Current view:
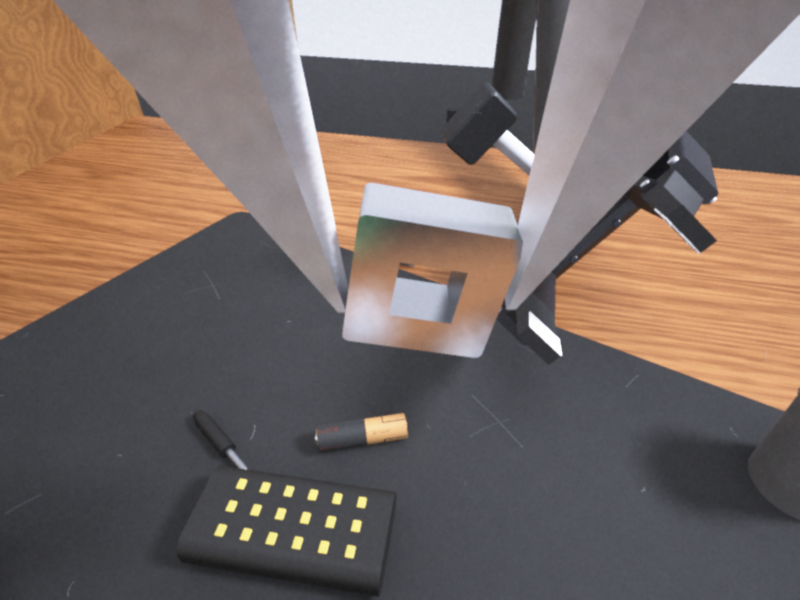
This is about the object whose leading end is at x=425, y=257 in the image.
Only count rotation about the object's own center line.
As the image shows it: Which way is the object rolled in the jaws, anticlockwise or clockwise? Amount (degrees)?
clockwise, 12°

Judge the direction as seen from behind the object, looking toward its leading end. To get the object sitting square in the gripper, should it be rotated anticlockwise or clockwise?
anticlockwise

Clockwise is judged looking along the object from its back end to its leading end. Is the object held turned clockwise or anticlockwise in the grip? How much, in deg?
clockwise, 12°
